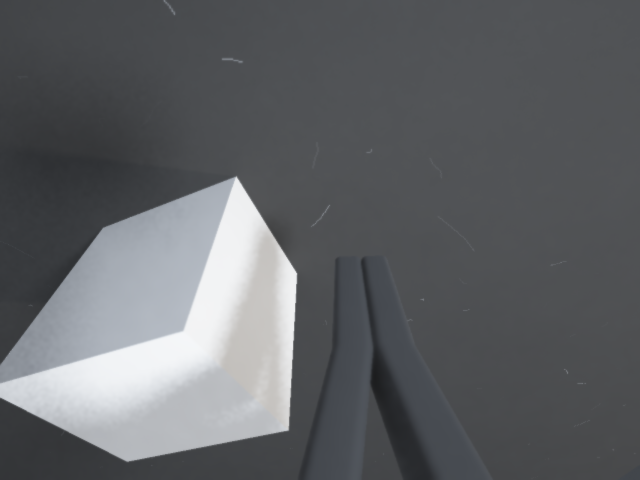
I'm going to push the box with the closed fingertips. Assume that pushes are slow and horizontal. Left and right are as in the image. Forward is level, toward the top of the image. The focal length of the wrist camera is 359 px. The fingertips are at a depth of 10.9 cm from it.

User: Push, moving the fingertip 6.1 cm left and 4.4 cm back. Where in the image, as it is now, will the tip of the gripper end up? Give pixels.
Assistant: (192, 361)

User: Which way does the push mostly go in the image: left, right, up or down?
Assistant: left

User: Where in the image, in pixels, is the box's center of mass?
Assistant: (183, 315)

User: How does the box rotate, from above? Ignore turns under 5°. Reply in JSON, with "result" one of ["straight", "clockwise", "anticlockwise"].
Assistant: {"result": "straight"}

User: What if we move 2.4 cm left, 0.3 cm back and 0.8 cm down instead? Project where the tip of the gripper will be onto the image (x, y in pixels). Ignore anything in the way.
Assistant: (282, 270)

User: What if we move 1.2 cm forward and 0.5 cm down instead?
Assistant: (360, 238)

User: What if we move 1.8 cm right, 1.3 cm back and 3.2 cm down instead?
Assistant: (395, 244)

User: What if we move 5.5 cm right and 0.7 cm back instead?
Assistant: (530, 292)
